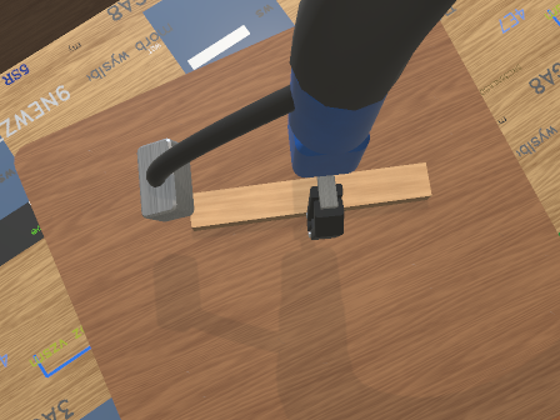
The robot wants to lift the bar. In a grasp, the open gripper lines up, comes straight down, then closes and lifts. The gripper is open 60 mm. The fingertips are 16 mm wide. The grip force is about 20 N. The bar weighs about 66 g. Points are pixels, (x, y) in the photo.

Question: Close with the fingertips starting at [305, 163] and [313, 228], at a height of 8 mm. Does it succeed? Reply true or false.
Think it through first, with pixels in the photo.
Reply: Way in: clear.
The fingers overlap it by 10 mm from their tips.
Width at the pads: 30 mm
Once gripped, the pads press on it head-on.
Weight: about 66 g
Center of mass: [309, 197], 1 mm horizontally from the middle of where it's gripped
The pads can hold that.
Answer: true
